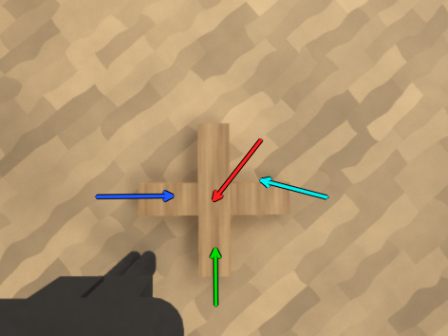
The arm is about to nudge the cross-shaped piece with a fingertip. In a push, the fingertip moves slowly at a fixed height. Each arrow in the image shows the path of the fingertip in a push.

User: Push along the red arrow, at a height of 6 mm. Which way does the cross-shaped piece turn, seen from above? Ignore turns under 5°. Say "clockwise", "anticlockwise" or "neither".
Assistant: neither
